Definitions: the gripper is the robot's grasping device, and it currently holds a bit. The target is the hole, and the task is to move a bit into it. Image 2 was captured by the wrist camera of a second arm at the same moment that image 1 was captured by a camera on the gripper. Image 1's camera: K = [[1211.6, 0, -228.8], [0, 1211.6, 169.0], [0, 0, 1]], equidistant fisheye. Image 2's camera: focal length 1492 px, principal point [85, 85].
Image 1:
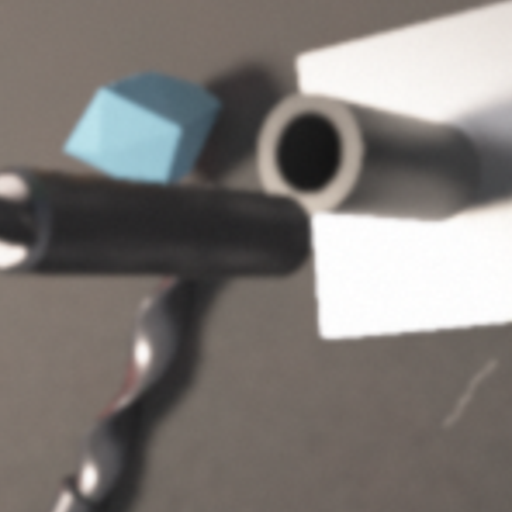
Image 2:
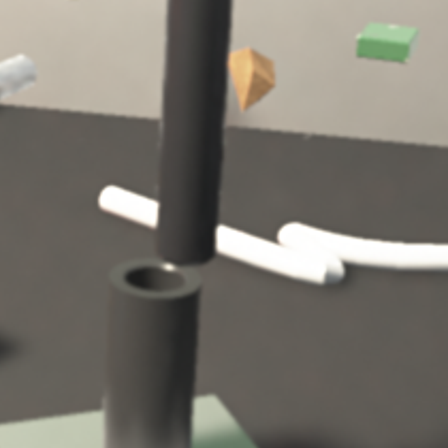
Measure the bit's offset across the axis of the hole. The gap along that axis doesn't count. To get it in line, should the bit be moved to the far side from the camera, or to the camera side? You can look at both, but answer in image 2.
To the far side from the camera, 10.3 mm.

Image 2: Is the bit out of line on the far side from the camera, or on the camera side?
On the camera side, 10.3 mm.

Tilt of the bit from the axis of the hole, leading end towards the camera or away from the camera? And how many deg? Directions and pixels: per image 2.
0.0 degrees

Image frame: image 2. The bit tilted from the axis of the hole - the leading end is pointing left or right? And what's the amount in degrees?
0.0 degrees
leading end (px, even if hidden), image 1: [283, 236]
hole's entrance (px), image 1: [308, 152]
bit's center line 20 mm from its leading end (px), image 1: [189, 230]
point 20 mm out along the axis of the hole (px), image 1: [222, 139]
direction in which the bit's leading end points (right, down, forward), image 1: [0.84, 0.07, 0.54]
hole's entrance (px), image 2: [155, 277]
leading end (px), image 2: [185, 256]
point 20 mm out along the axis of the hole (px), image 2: [160, 171]
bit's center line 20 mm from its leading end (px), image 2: [191, 144]
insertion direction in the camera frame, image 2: [-0.03, 0.95, 0.30]
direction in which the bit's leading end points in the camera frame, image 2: [-0.03, 0.95, 0.30]
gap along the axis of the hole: 9.0 mm
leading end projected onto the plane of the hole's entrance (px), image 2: [182, 305]
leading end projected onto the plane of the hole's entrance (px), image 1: [320, 238]
